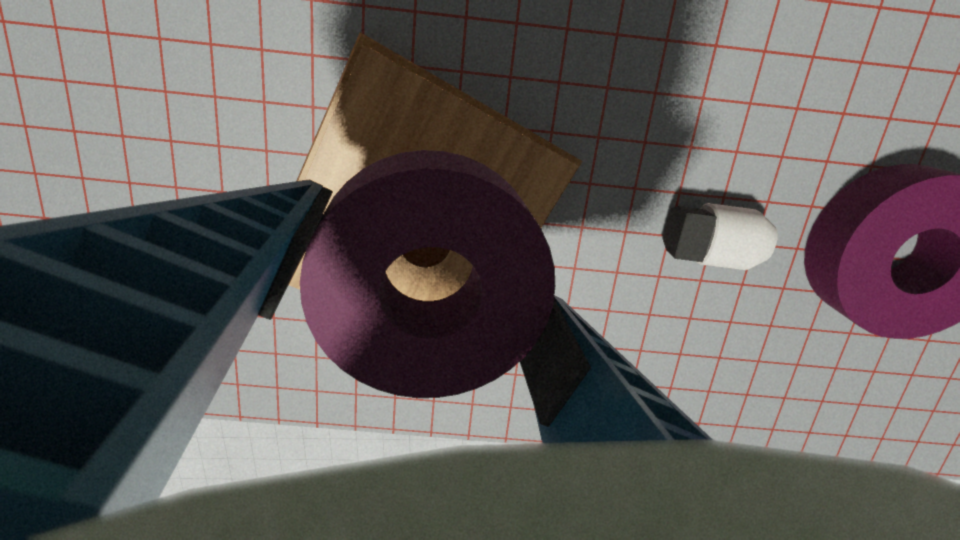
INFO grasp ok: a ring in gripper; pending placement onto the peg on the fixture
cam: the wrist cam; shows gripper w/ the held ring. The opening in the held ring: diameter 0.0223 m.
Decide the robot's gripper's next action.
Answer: It's lined up and straight, so guide it straight on.
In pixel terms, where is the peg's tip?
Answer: (425, 244)
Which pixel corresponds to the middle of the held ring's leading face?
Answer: (429, 260)
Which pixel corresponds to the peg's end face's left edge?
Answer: (399, 245)
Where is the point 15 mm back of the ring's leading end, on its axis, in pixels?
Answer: (430, 286)
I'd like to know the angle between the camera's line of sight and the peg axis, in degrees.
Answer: 22°
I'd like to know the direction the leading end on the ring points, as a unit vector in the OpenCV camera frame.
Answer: [-0.11, -0.40, 0.91]
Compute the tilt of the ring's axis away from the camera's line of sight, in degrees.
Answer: 23°
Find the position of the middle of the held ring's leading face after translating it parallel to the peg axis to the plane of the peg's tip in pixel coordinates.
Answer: (428, 246)
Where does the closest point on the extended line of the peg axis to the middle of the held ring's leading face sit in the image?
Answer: (426, 258)
